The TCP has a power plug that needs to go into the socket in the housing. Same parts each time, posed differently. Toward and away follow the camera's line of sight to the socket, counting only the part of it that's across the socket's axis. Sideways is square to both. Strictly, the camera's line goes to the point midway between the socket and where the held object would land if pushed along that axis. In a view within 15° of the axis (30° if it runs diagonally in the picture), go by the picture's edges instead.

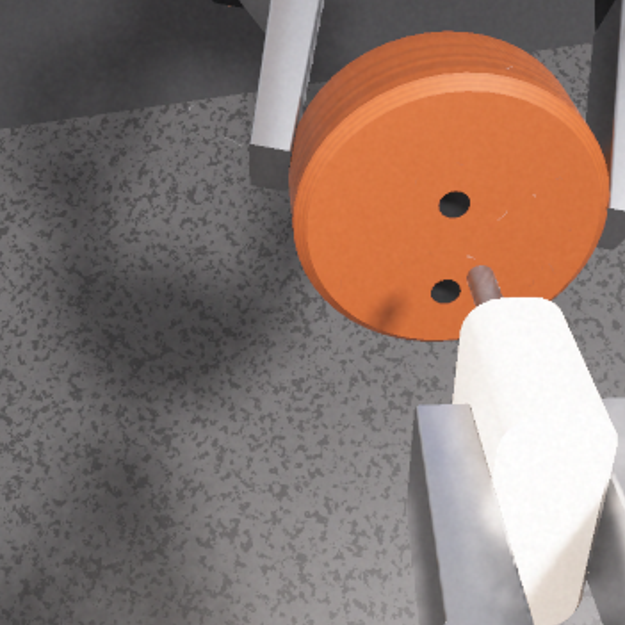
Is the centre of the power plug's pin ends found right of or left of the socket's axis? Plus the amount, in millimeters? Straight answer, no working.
0 mm

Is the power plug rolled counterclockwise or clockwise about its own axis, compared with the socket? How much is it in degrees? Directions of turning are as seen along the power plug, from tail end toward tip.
0°

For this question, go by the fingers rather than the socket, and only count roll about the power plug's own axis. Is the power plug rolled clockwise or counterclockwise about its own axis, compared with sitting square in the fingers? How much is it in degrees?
0°

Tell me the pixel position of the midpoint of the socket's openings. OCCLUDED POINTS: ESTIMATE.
x=450, y=249

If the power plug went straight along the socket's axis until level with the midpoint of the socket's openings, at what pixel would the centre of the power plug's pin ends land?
x=450, y=249

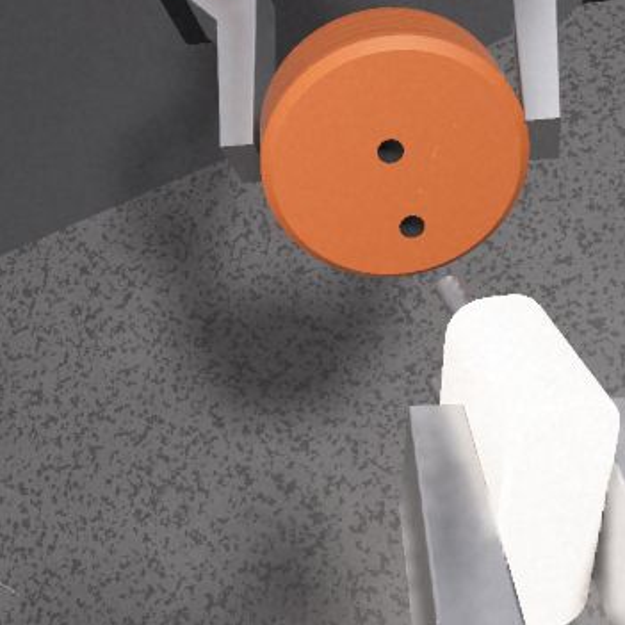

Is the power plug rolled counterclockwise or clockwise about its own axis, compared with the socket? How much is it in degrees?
17° clockwise

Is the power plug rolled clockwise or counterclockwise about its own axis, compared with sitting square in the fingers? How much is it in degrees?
0°

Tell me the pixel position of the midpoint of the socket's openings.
x=401, y=189

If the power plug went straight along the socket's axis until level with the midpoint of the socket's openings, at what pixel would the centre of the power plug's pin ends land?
x=399, y=180

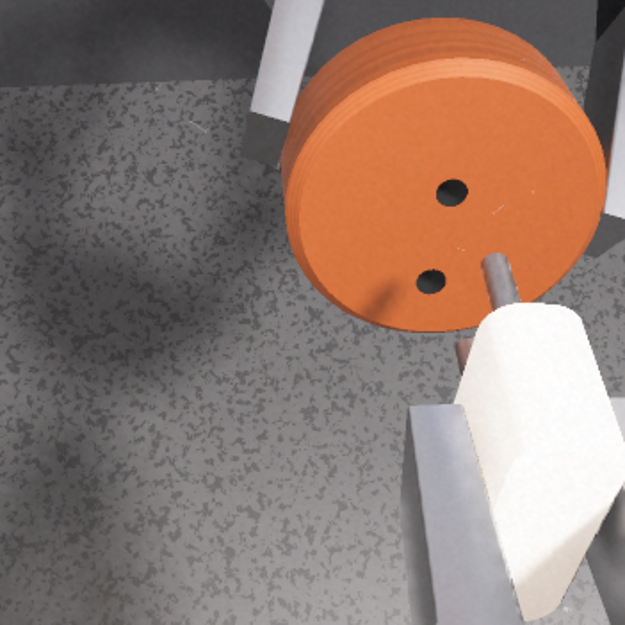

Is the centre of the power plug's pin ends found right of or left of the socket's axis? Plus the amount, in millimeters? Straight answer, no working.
3 mm right

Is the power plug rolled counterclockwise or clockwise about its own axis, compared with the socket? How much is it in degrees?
1° counterclockwise

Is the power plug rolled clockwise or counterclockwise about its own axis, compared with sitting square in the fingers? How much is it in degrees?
6° clockwise

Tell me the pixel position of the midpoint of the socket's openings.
x=441, y=238

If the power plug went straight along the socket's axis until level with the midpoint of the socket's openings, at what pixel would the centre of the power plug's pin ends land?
x=456, y=235

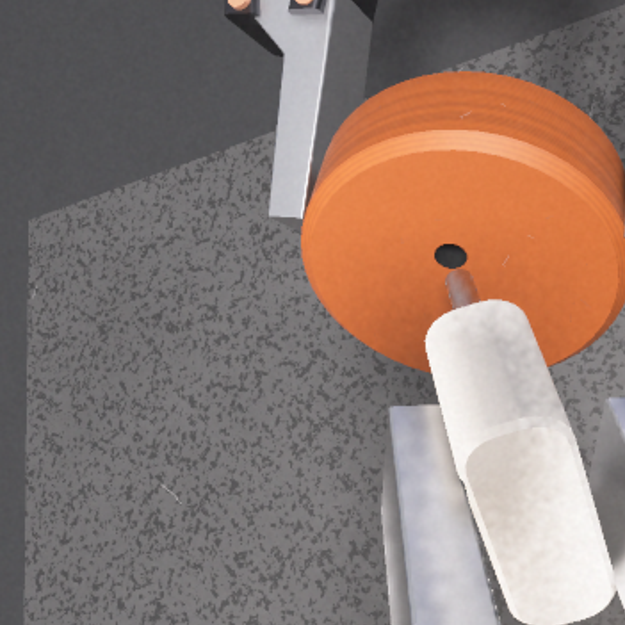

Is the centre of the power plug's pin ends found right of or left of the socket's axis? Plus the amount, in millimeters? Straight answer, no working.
2 mm right

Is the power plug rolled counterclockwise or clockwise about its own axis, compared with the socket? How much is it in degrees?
3° clockwise

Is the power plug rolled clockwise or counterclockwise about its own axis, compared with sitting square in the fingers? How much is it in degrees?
19° counterclockwise

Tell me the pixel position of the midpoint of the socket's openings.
x=466, y=296

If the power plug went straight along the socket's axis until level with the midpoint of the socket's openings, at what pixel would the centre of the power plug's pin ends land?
x=478, y=274

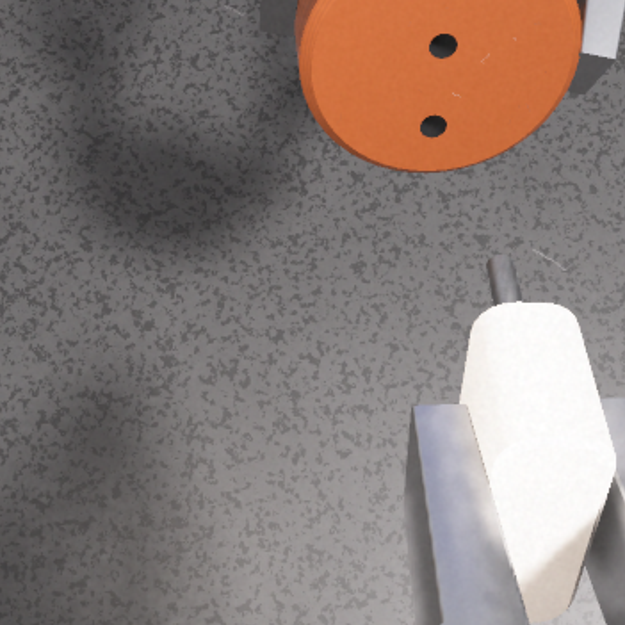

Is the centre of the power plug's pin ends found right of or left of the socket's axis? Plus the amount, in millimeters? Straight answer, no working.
2 mm left

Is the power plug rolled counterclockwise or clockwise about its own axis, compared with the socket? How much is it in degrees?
1° counterclockwise

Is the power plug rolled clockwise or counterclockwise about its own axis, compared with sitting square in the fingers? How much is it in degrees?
0°

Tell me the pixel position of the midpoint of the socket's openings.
x=438, y=87

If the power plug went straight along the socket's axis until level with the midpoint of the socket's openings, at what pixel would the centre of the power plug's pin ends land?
x=433, y=110

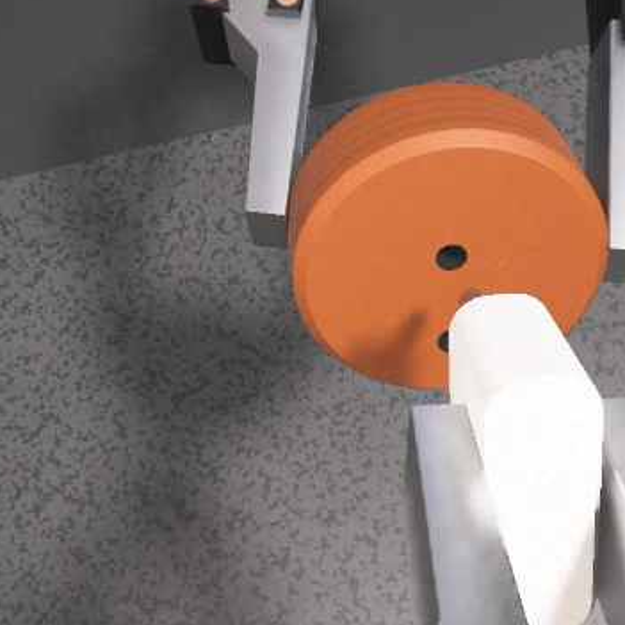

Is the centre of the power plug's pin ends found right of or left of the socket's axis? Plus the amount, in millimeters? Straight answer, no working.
1 mm right

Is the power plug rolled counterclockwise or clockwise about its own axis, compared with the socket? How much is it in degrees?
2° clockwise

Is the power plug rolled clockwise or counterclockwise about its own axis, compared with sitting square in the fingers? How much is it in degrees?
4° counterclockwise

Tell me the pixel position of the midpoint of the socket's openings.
x=451, y=300

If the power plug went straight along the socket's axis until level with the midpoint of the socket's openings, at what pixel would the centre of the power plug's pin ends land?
x=452, y=289

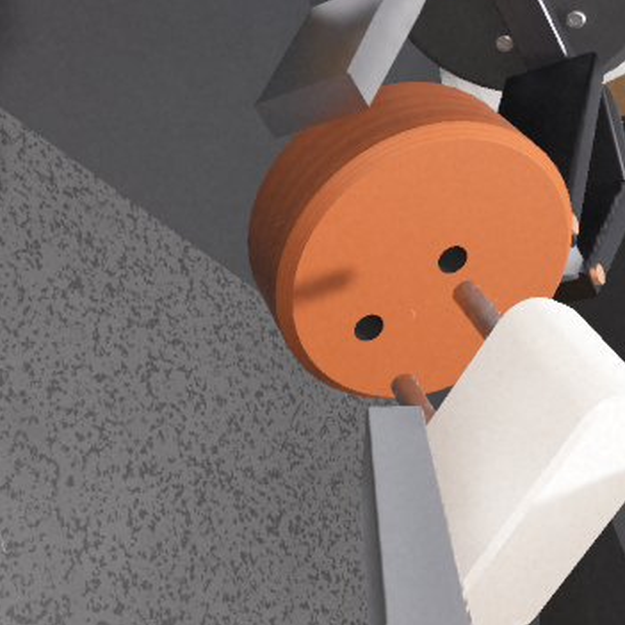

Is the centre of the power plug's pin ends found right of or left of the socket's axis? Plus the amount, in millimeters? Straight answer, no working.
1 mm left

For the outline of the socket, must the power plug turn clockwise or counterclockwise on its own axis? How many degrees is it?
22° clockwise

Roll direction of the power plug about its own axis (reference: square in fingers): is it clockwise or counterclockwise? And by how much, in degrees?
31° clockwise

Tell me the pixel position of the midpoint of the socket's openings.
x=410, y=294

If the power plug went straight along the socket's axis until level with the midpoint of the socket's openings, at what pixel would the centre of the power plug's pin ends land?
x=399, y=291

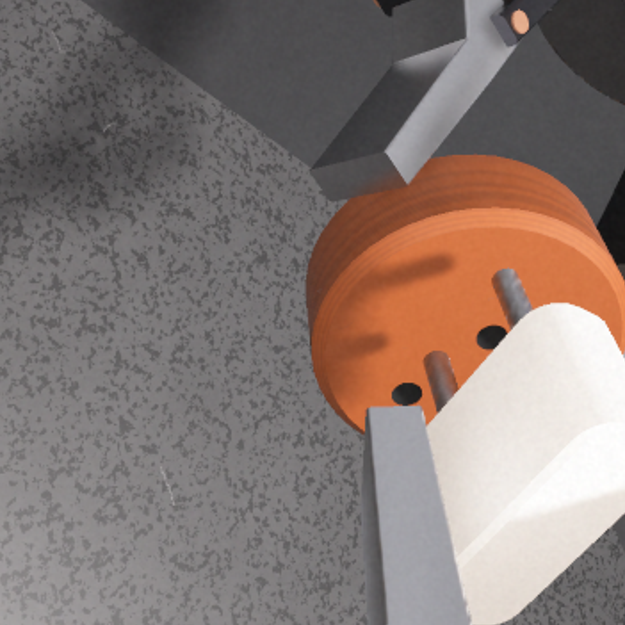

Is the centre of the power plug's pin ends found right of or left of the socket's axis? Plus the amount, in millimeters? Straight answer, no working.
5 mm right

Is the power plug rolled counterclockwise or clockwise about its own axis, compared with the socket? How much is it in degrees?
17° counterclockwise

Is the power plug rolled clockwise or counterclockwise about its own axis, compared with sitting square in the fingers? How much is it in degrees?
31° clockwise

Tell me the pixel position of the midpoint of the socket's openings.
x=448, y=366

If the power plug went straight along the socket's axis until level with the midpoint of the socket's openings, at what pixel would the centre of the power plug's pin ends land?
x=460, y=289
